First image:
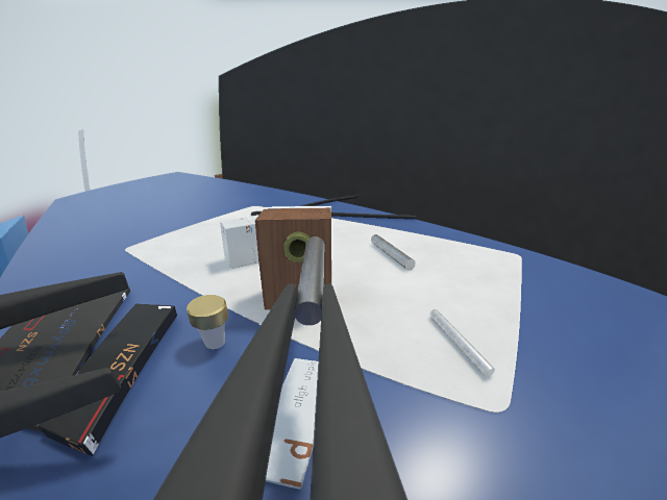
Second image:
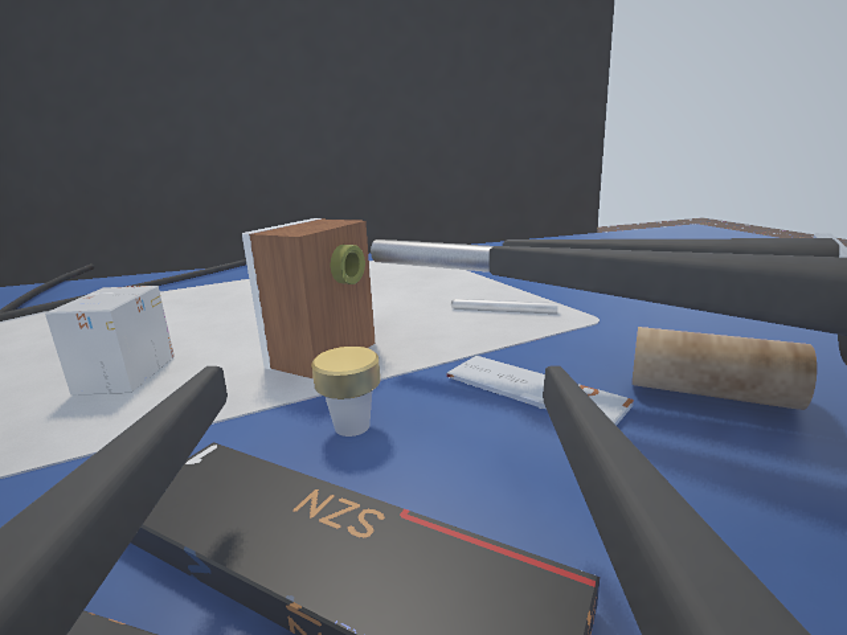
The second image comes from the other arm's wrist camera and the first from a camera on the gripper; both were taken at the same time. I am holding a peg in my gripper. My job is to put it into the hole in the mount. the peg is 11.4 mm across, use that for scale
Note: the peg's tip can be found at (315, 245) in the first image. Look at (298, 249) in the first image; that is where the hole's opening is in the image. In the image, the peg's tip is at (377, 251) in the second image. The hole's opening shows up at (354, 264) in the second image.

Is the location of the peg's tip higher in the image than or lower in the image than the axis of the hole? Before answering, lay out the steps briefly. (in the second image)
Tip at (377, 251), hole at (354, 264)
Gap along the axis ≈ 6.4 mm
Pushed straight in, it lands at (366, 250)
Its miss has a component of 15.7 px toward the top of the picture
Scale that way ≈ 2.05 px/mm
Offset = 15.7 / 2.05 = 7.7 mm
=> Higher
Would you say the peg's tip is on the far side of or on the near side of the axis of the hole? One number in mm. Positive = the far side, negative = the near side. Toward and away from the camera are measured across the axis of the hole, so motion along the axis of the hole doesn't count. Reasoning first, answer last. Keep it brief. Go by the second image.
The second image: tip at (377, 251), hole at (354, 264)
The first image: tip at (315, 245), hole at (298, 249)
Let g be the gap along the axis, d the offset away from the second image's camera, and s the offset downward in the second image
s ≈ -7.6 mm
In the second image it looks 10.8 mm out along the axis: 0.8 g + 0.6 d + 0.01 s = 10.8
In the first image it looks 9.6 mm across the axis (right is positive): 1.0 d + 0.01 s = 9.6
Solving: g = 6.3 mm, d = 9.7 mm
=> 9.7
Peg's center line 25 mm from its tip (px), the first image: (313, 261)
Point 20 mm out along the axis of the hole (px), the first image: (295, 261)
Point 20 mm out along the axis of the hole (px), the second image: (388, 268)
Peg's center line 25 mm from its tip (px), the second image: (421, 254)
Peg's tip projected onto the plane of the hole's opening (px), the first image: (315, 241)
